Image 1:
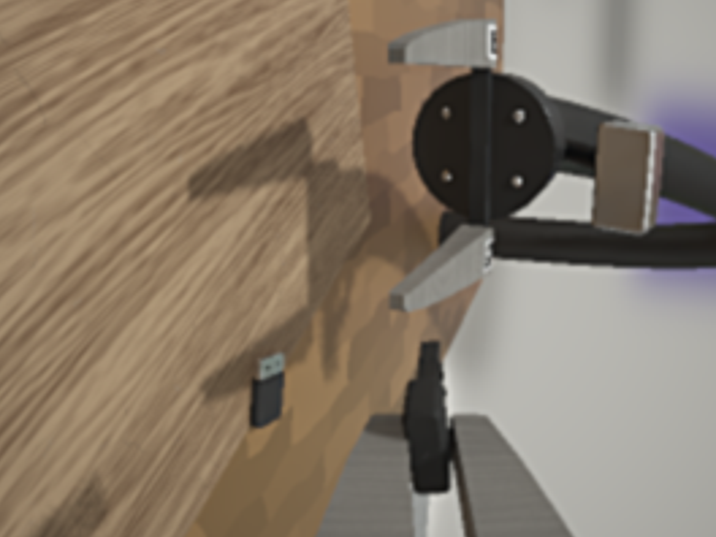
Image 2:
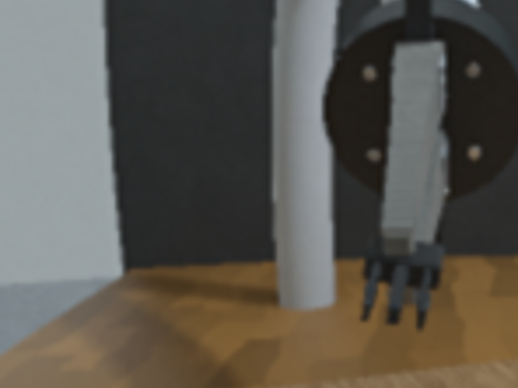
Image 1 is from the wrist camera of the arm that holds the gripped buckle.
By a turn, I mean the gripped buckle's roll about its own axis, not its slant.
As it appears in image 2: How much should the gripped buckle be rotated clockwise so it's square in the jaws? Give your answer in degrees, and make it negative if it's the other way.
-10.1
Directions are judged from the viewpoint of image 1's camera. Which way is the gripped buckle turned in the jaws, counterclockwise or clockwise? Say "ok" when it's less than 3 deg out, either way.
counterclockwise
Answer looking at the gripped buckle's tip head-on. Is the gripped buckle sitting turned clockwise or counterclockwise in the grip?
clockwise
